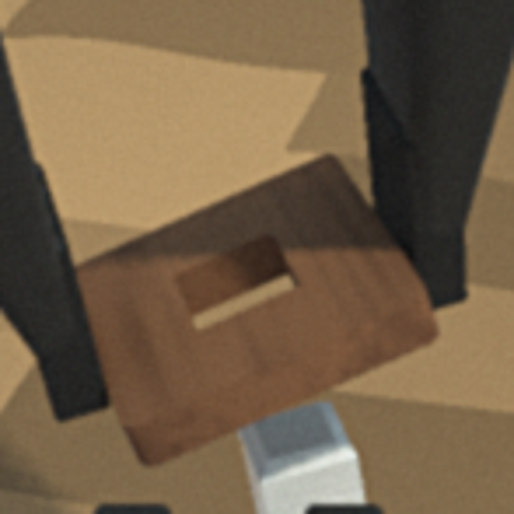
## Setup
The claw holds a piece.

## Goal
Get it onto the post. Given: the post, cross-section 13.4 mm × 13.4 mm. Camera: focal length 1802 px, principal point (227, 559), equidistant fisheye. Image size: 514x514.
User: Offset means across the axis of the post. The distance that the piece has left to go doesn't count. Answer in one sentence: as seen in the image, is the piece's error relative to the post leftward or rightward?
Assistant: Its error is leftward.
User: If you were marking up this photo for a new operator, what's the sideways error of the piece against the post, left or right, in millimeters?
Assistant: Left, 2.3 mm
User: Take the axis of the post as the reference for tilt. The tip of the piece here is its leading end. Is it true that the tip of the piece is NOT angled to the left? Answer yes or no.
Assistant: yes
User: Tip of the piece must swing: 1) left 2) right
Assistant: 1
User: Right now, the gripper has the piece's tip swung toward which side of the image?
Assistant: Right
